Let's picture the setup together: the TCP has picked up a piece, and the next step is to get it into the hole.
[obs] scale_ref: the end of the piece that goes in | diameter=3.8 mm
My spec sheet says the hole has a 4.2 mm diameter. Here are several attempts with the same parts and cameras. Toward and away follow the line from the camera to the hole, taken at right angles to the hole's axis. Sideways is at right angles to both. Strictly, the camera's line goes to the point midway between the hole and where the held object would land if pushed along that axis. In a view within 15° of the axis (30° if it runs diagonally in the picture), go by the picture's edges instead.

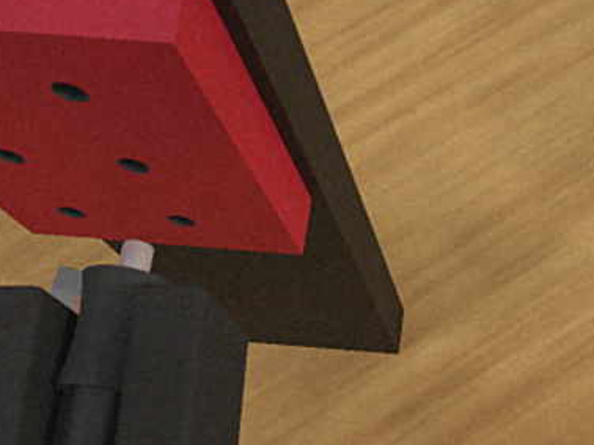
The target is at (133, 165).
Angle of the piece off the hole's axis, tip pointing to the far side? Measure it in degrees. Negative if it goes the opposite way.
+2
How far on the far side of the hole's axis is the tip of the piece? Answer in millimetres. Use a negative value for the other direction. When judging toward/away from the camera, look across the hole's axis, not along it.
-1.5
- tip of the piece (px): (138, 245)
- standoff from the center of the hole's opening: 11.7 mm

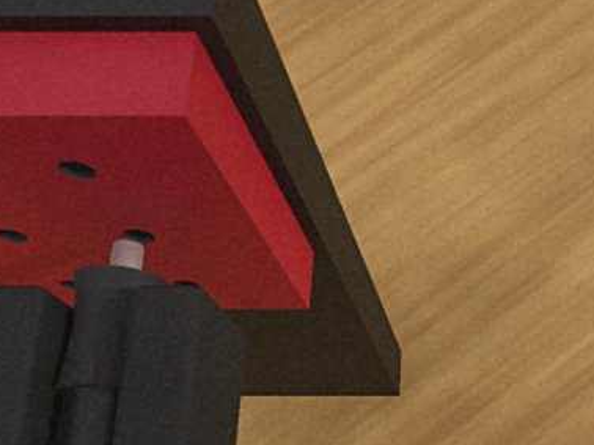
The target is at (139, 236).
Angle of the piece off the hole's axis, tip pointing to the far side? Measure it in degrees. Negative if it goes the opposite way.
0
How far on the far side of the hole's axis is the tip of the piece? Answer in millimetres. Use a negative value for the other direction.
-1.1
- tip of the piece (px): (129, 245)
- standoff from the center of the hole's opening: 2.1 mm

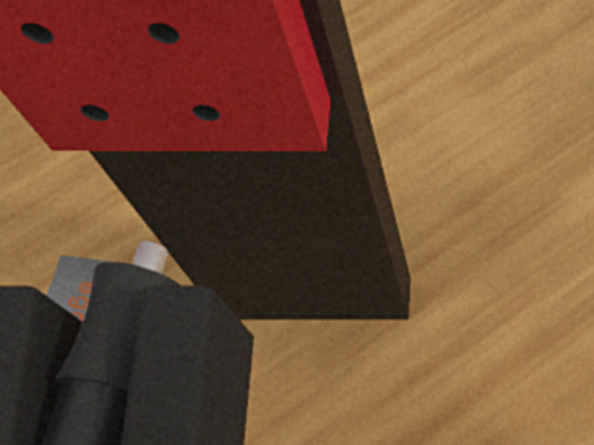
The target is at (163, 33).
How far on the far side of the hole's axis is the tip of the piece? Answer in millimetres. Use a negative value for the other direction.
+6.7
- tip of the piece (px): (153, 248)
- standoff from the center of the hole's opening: 29.6 mm

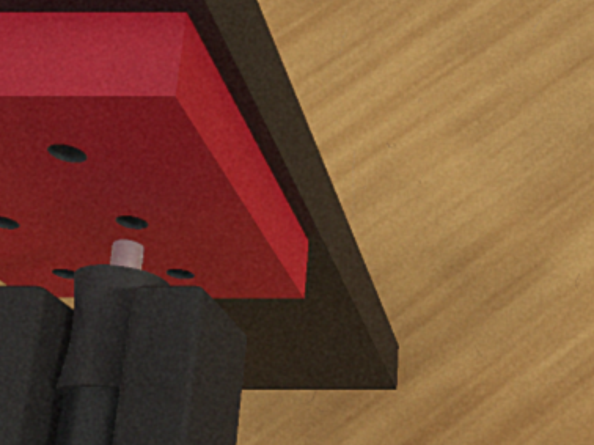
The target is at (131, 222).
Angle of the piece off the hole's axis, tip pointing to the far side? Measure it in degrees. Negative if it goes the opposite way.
0
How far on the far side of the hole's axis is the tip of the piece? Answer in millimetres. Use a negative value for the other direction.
0.0
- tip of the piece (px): (128, 245)
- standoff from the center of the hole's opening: 3.5 mm

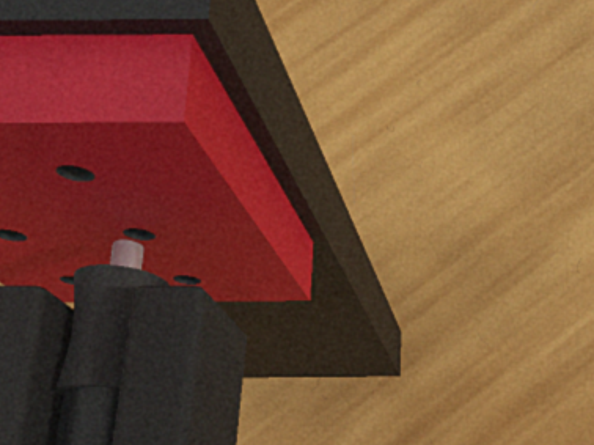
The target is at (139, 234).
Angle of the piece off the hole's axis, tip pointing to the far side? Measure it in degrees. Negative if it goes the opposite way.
+2
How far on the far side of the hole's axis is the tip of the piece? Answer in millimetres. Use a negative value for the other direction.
-0.5
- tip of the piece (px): (128, 245)
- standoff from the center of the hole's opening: 2.1 mm

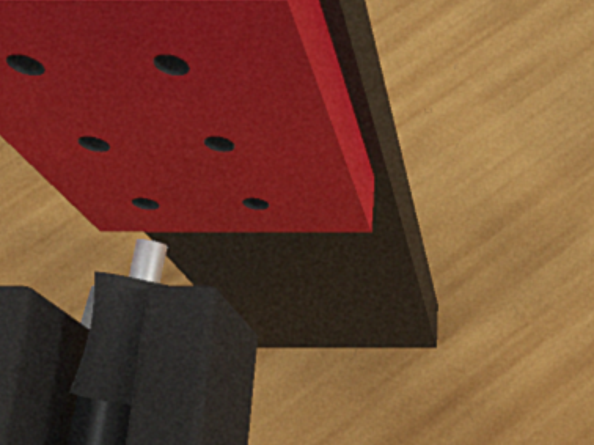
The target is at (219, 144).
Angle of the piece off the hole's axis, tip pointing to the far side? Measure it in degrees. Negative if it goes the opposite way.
-18
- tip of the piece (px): (152, 242)
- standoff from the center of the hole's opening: 16.3 mm

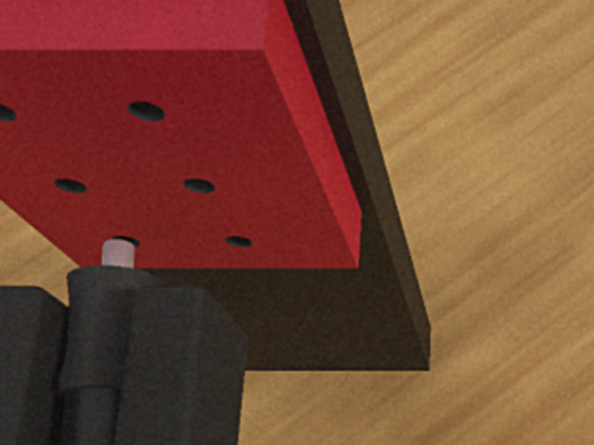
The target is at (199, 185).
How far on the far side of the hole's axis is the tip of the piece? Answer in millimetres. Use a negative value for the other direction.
+4.8
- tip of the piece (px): (119, 245)
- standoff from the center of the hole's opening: 8.6 mm
